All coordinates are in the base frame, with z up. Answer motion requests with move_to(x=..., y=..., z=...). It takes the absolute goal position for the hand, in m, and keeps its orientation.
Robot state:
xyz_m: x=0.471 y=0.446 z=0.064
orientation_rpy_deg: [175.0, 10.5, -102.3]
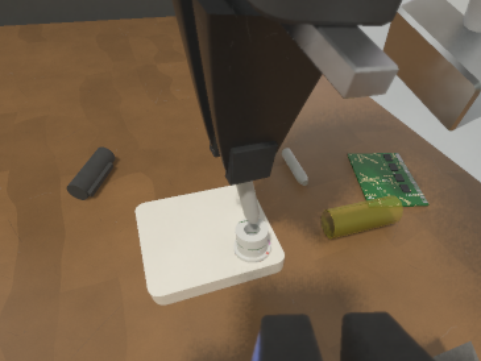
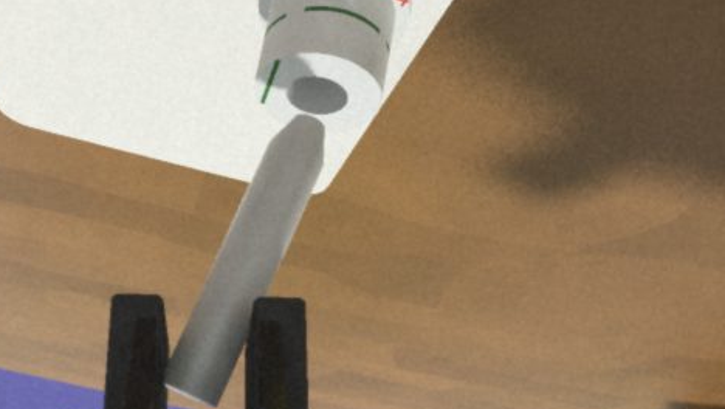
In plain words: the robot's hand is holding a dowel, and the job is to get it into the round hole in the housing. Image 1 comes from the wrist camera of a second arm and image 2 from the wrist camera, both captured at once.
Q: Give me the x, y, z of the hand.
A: x=0.471 y=0.446 z=0.064

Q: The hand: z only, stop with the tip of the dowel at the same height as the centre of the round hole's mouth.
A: move_to(x=0.471, y=0.446, z=0.059)
